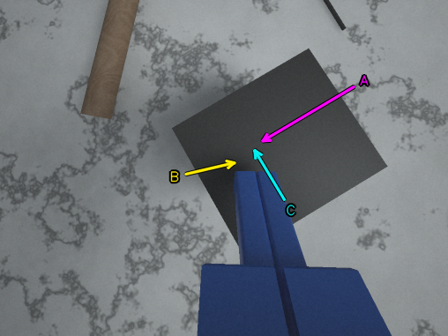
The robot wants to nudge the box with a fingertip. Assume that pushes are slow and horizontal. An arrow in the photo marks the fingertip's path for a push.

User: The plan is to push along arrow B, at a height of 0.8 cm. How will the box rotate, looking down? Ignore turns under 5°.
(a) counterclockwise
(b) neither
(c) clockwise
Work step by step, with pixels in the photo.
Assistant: The push goes from [186, 174] to [234, 162].
In the photo, it goes mostly right.
The center of mass is at [257, 144]. Projected to the push's height, it's at [249, 142].
The push's line passes below the center of mass.
Pushing right, below the center of mass, turns it counterclockwise.
Answer: a
